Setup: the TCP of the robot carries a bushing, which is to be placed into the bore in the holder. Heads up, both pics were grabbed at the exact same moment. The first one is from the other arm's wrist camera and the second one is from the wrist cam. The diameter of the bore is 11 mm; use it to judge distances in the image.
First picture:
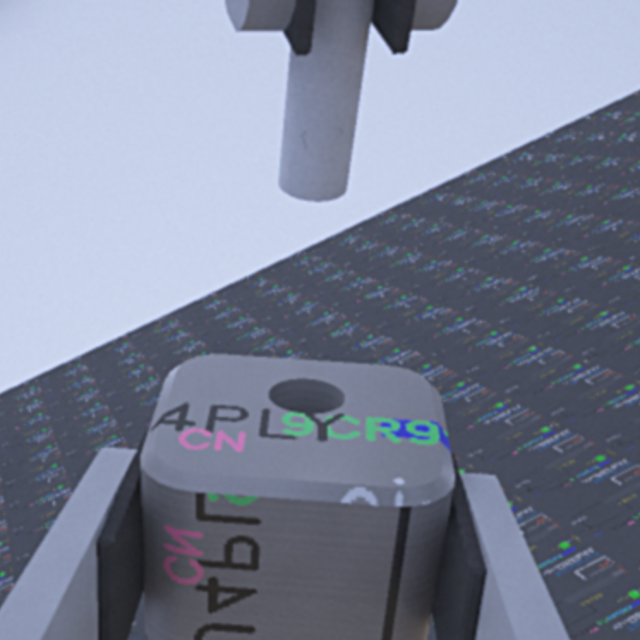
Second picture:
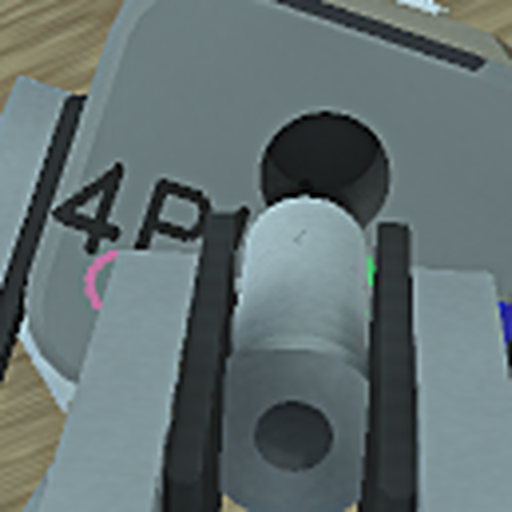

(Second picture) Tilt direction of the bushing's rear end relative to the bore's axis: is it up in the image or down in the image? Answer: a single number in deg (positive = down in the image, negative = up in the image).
11.4

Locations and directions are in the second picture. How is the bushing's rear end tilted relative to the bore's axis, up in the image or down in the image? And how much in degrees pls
down, 11.4°

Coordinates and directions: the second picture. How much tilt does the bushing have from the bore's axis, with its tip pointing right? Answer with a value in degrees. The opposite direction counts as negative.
1.3

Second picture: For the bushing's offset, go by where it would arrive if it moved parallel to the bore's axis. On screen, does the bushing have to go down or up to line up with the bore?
Up

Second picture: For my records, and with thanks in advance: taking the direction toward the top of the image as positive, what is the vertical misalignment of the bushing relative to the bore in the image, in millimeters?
-1 mm
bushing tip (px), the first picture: (312, 184)
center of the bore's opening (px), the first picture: (306, 395)
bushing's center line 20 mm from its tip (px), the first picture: (332, 17)
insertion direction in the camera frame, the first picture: [-0.04, 0.83, 0.55]
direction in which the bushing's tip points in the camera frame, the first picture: [-0.06, 0.70, 0.71]
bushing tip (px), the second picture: (305, 254)
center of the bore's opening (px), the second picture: (324, 176)
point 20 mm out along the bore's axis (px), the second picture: (326, 220)
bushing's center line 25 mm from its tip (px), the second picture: (295, 408)
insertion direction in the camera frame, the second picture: [0.04, -0.23, 0.97]
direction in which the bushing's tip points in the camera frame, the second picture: [0.06, -0.42, 0.91]
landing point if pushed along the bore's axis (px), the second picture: (306, 184)
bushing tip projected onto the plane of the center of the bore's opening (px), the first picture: (297, 398)

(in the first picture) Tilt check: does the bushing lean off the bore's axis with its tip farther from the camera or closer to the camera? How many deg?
farther, 11.2°

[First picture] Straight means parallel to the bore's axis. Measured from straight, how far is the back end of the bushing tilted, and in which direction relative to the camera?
11.2°, toward the camera
